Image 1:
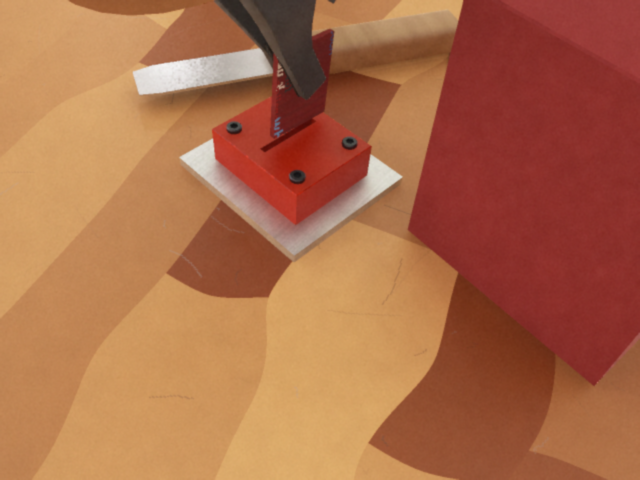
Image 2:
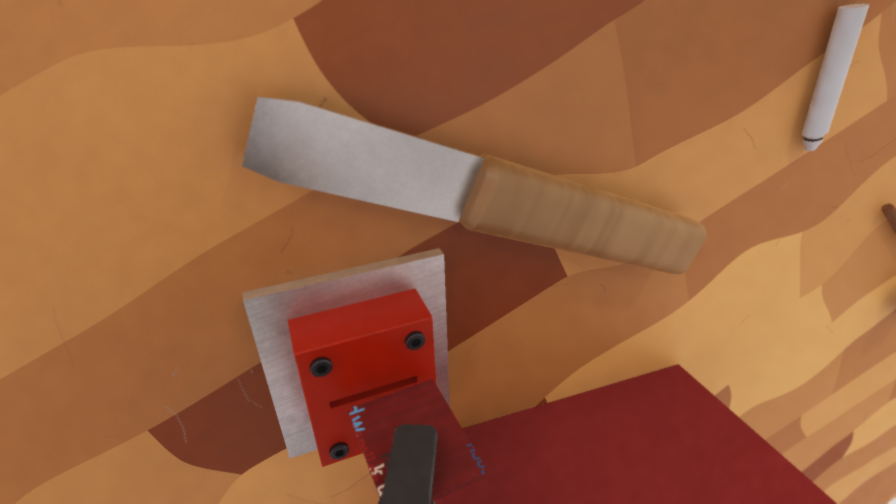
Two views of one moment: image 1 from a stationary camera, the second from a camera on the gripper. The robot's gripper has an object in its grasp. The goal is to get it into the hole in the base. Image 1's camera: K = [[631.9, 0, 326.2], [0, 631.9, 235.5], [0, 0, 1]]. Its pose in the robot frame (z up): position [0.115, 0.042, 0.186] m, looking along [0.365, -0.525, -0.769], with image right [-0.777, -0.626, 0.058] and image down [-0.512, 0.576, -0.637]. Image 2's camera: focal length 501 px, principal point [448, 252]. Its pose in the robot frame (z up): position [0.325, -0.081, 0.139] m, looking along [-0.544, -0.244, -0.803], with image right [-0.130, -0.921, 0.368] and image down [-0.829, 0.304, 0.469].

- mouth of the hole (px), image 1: [288, 134]
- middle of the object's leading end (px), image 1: [297, 123]
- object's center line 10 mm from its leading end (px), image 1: [299, 100]
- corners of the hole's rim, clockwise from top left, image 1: [259, 148], [311, 117], [316, 121], [264, 152]
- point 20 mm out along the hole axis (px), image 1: [289, 87]
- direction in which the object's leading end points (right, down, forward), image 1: [-0.10, 0.66, 0.75]
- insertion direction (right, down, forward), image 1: [-0.06, 0.64, 0.77]
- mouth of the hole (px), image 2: [374, 391]
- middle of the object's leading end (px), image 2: [391, 395]
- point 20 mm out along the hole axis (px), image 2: [395, 449]
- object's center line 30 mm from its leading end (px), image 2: [436, 488]
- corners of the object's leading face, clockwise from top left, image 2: [347, 408], [432, 378], [432, 383], [348, 414]
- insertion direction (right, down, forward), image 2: [-0.37, -0.47, 0.80]
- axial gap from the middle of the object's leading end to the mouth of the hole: 3 mm
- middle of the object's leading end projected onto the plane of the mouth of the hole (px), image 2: [388, 388]
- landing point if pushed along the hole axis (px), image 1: [297, 130]
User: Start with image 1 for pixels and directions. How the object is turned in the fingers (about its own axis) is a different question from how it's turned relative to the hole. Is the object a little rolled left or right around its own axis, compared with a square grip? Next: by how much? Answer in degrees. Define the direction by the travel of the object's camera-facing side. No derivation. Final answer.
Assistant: 0 degrees
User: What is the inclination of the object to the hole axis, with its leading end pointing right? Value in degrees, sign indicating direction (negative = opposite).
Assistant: -3
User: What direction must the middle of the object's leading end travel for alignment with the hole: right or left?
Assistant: left
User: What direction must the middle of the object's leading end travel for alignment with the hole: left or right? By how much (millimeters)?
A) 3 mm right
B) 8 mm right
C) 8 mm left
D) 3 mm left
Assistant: D
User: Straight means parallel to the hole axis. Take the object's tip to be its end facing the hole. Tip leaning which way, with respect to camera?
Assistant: Toward the camera.
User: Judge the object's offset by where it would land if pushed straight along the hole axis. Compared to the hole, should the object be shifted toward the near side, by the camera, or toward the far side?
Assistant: Toward the near side, 2 mm.
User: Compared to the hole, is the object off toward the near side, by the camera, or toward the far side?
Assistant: Toward the far side, 2 mm.
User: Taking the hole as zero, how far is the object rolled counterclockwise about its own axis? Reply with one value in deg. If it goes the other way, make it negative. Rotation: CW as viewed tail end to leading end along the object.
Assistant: 0
